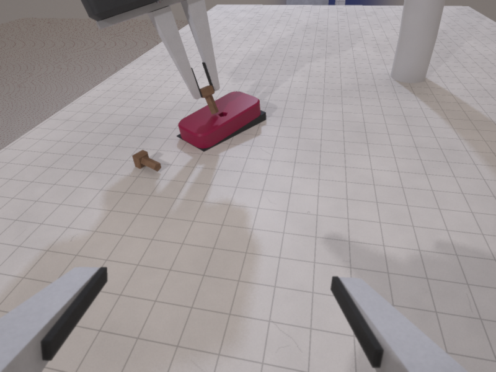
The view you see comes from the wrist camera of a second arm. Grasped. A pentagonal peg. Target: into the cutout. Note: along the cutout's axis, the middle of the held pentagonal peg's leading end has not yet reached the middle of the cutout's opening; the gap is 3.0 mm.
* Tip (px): (214,112)
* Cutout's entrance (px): (223,114)
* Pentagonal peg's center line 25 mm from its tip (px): (204,88)
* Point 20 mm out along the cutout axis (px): (219,95)
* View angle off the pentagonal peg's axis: 81°
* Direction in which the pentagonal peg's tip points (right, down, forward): [0.35, 0.85, 0.39]
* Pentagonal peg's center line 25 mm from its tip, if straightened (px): (210,89)
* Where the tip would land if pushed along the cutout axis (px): (215,115)
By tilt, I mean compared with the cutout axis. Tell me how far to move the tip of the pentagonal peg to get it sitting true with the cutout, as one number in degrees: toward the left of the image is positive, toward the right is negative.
12°
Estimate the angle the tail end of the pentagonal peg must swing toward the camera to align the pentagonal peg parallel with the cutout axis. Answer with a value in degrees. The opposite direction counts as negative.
+20
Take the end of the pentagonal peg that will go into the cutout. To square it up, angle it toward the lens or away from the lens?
Away from the lens
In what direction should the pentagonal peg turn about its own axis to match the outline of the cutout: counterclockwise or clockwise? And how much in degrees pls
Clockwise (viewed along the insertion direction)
Unclear from this view: somewhere between 0° and 58° counterclockwise. I'd look again from closer, or from another side.
